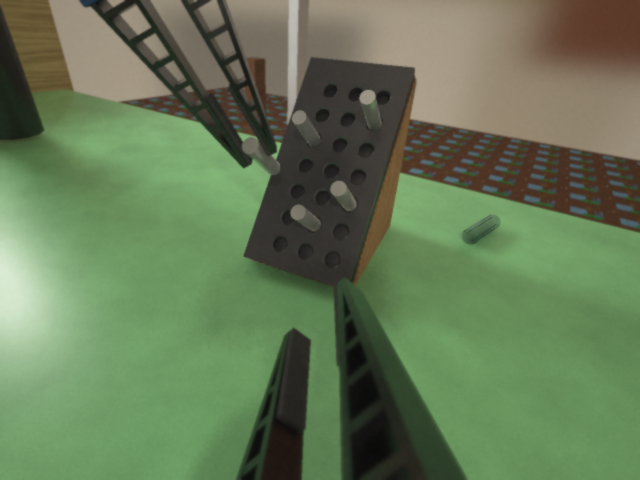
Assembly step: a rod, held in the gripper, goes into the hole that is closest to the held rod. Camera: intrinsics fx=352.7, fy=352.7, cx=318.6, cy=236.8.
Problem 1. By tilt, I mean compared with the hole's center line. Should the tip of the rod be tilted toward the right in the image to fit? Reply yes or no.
yes

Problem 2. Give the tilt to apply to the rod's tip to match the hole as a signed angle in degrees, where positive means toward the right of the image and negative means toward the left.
+3°

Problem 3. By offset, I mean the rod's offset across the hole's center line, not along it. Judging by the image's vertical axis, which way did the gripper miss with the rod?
Up

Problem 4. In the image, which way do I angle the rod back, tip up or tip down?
Tip down

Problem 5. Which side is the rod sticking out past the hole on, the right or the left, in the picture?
left

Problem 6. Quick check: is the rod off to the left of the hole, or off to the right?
It's off to the left.
